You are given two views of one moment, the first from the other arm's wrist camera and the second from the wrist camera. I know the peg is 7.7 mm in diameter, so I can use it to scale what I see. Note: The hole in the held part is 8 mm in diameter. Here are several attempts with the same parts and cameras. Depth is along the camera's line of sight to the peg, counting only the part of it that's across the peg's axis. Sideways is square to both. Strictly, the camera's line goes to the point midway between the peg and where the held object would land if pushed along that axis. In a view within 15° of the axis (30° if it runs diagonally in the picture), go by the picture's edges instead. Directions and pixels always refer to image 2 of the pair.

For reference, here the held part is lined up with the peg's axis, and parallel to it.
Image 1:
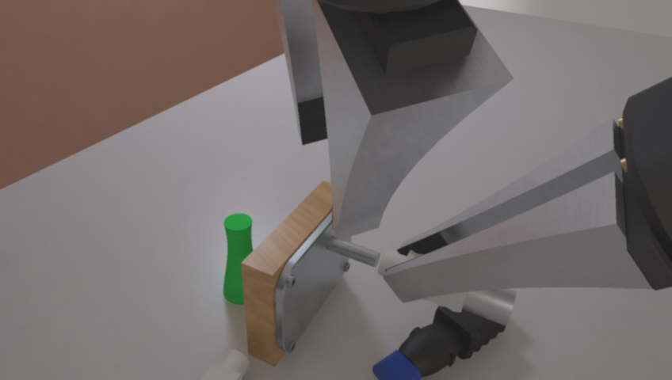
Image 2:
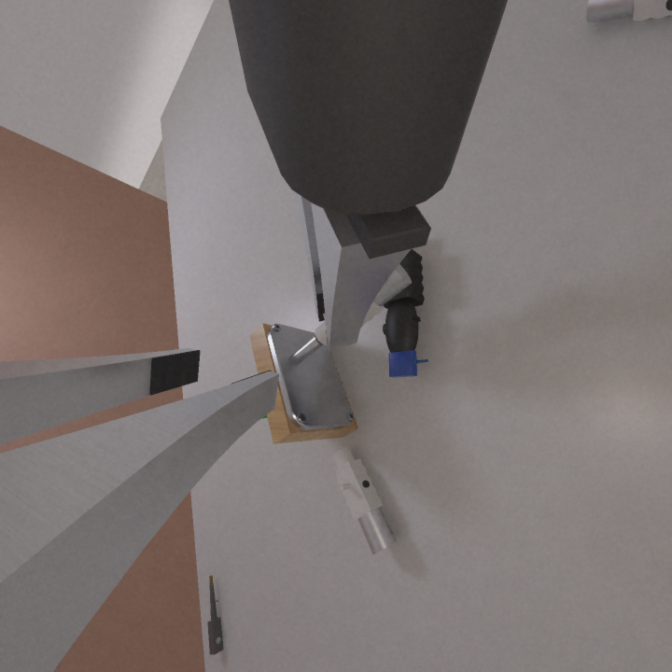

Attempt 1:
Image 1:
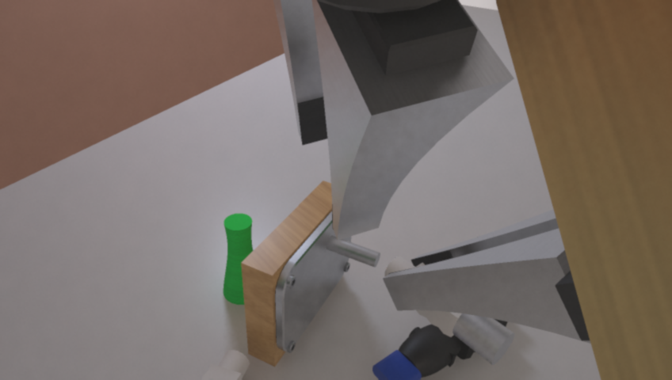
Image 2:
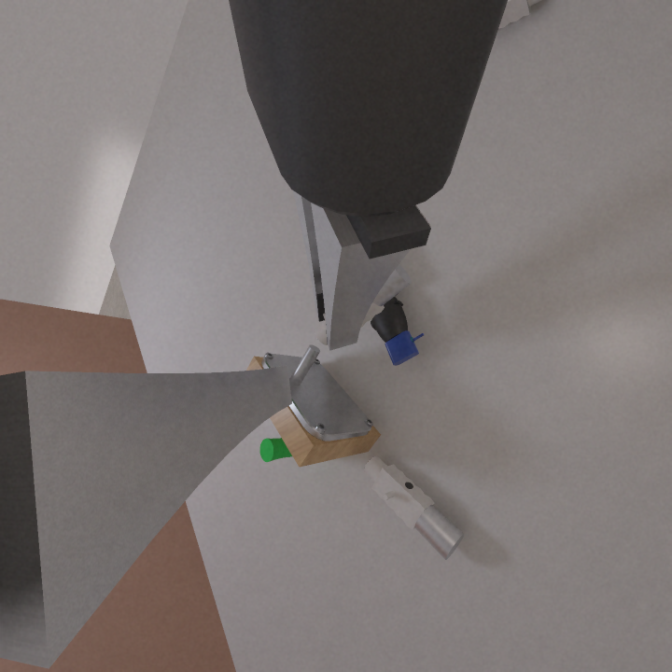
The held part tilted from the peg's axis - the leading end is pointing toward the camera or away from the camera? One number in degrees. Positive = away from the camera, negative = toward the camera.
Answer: 15
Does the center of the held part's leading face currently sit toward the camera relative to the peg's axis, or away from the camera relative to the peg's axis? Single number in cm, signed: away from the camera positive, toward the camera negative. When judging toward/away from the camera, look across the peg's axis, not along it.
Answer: 0.21

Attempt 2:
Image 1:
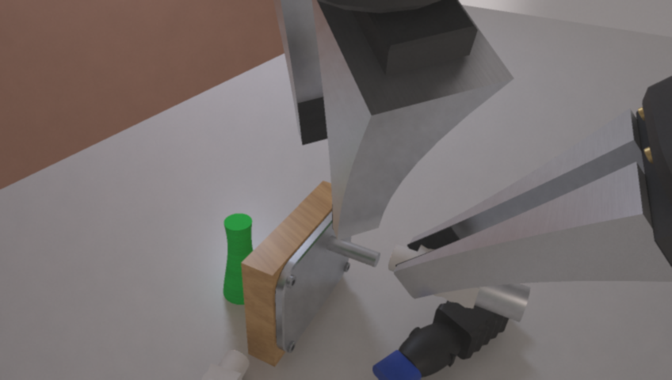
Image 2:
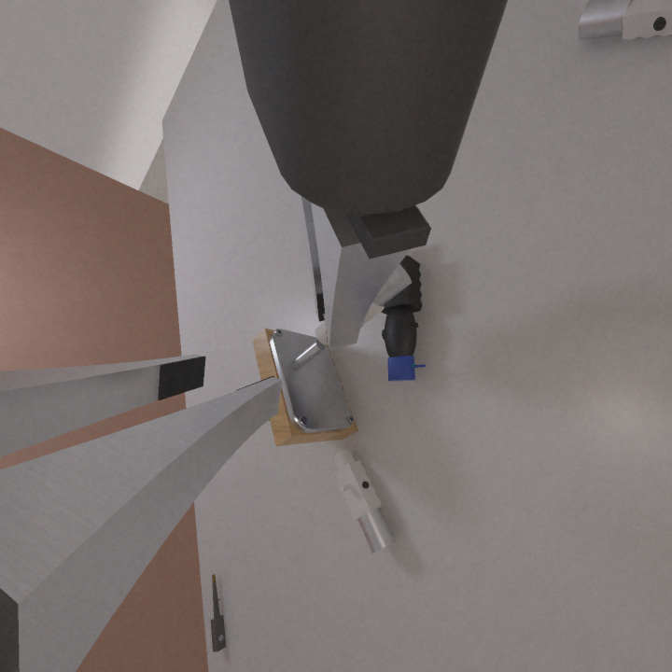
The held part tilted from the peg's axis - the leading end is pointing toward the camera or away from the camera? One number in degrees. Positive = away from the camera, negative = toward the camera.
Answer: 0
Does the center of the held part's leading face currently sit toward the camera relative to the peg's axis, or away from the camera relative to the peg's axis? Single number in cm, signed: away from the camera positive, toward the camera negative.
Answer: -0.40
